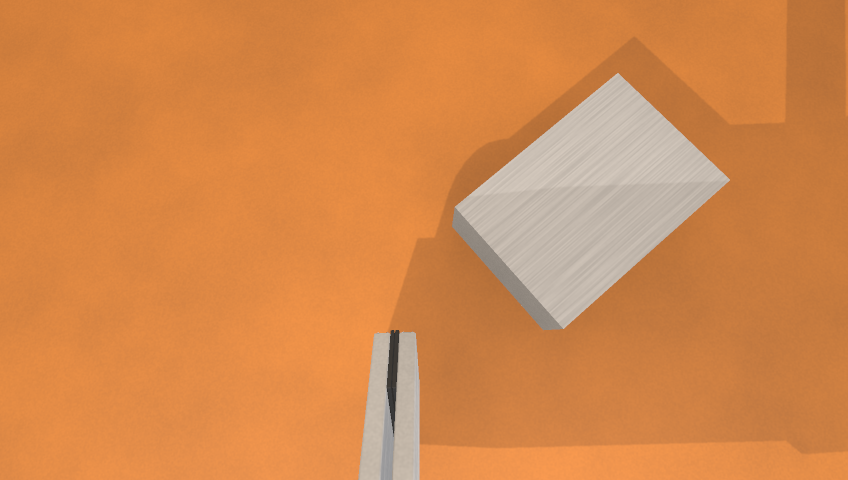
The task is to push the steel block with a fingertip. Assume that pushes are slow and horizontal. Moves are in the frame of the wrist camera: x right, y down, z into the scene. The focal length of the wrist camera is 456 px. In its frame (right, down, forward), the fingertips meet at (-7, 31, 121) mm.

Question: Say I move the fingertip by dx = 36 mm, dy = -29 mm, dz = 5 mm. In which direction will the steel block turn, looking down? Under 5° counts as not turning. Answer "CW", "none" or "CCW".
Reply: none

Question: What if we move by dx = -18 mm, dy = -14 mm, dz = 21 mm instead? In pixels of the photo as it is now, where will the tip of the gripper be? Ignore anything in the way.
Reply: (345, 296)

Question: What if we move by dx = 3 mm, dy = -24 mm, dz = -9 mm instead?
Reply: (406, 271)

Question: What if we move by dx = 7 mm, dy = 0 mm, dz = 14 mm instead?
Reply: (425, 345)
